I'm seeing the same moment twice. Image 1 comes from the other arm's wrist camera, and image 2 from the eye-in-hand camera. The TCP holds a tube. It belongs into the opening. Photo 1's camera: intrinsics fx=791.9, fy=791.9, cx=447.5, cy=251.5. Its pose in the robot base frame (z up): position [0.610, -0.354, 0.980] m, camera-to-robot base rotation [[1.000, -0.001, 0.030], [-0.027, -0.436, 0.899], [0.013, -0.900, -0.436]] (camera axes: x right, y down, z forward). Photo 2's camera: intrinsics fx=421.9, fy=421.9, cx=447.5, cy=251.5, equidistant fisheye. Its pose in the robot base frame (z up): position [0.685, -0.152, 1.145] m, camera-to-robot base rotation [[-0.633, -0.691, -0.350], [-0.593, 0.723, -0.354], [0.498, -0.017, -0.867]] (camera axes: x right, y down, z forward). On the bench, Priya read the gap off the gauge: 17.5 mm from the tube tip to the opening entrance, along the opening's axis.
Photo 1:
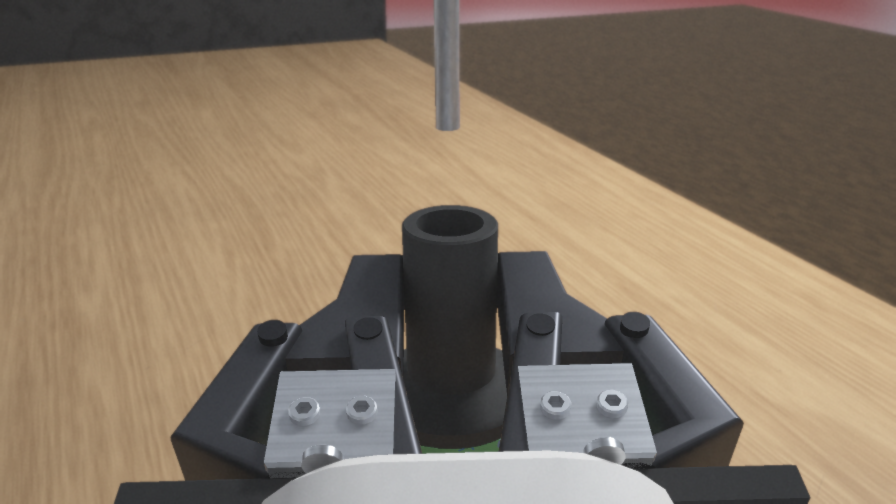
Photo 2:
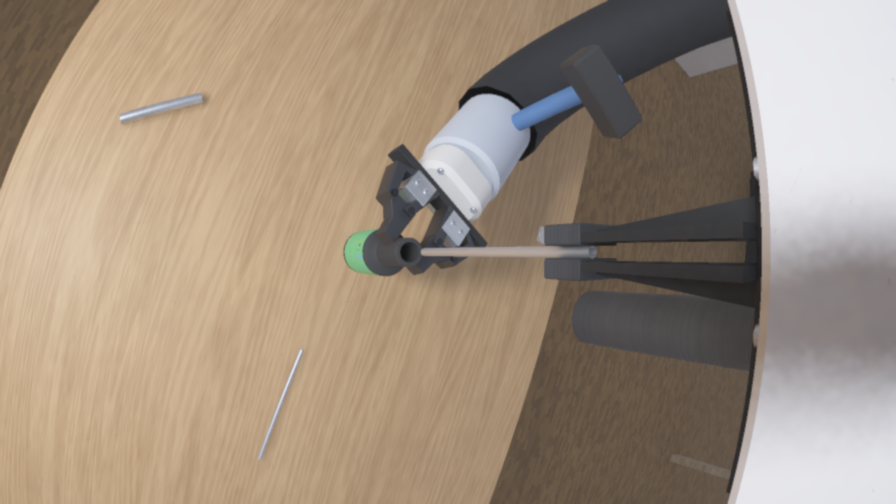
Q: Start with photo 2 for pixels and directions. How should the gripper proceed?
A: It's lined up and straight, so guide it straight in.
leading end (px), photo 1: (447, 127)
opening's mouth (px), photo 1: (450, 222)
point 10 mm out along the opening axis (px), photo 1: (449, 169)
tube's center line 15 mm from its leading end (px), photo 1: (446, 36)
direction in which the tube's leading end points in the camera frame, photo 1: [0.01, 0.90, 0.44]
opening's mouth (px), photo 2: (409, 252)
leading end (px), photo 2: (424, 251)
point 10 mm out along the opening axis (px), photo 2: (417, 252)
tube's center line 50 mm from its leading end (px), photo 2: (477, 251)
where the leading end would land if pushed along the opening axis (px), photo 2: (410, 251)
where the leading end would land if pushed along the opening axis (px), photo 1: (448, 223)
